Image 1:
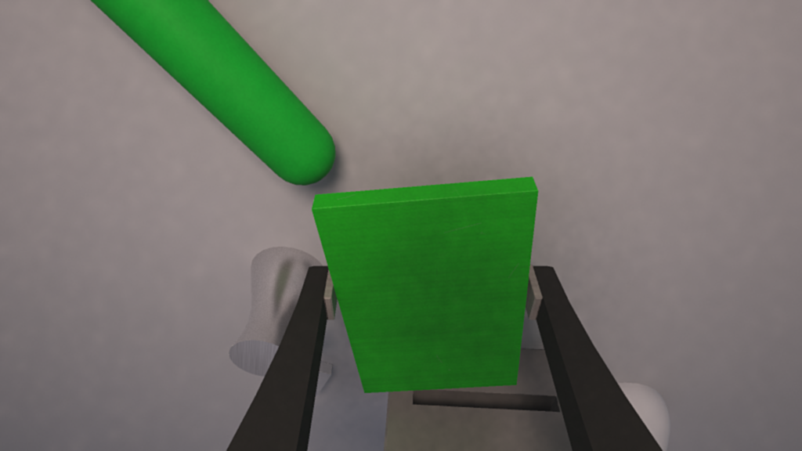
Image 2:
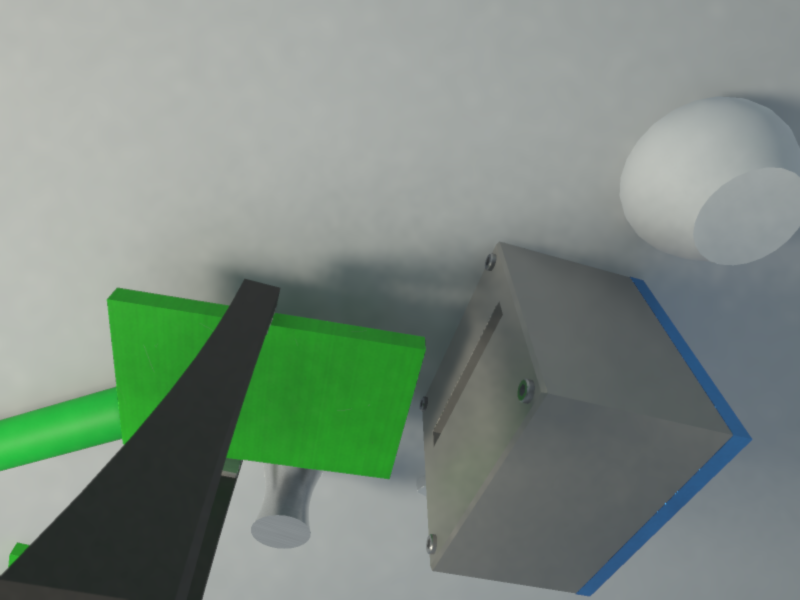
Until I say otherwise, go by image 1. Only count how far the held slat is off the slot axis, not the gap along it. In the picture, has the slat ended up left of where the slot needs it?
Yes

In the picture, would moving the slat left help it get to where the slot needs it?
No

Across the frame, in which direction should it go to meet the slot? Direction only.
right

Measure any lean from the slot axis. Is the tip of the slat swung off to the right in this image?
Yes.

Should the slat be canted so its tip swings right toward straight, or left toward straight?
Left

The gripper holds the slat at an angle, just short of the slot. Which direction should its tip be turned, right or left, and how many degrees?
Left, 6 degrees

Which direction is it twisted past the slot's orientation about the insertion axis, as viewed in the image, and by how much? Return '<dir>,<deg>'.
counterclockwise,3
